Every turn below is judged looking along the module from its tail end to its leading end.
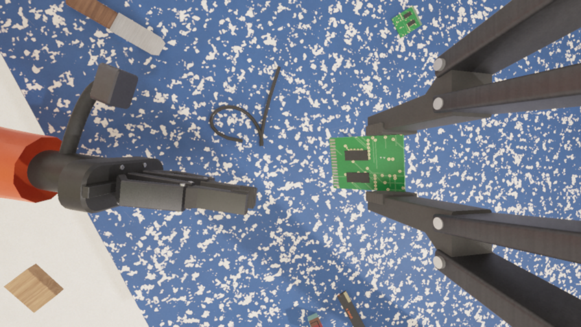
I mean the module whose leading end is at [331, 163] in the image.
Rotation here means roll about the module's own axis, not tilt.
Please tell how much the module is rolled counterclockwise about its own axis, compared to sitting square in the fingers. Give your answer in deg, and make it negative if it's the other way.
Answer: 13
